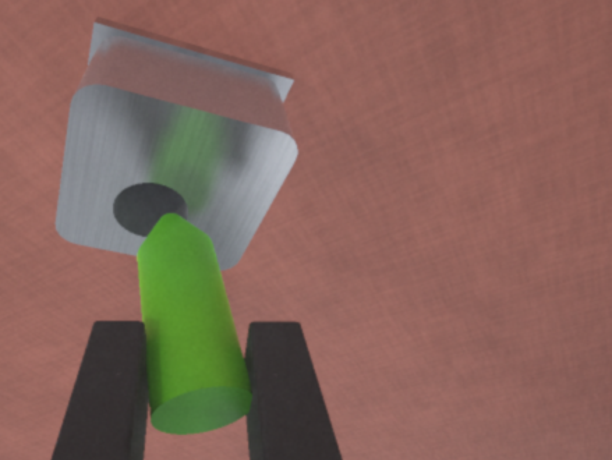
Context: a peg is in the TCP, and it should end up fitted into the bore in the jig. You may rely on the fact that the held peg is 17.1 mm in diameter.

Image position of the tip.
[170, 221]

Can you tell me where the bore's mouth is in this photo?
[150, 211]

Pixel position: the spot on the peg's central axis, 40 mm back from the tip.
[199, 389]

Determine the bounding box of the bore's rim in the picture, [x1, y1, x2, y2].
[112, 182, 188, 237]

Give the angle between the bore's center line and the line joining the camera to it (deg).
44°

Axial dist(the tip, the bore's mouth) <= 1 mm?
yes

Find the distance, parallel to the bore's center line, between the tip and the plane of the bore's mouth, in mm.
0.6 mm

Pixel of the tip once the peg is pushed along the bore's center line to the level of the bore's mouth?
[170, 219]

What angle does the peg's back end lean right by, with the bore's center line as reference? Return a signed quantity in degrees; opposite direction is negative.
10

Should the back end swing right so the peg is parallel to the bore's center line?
no

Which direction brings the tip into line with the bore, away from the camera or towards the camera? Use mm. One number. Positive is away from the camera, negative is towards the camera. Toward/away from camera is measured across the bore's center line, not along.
-1.9

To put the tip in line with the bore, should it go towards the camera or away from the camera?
towards
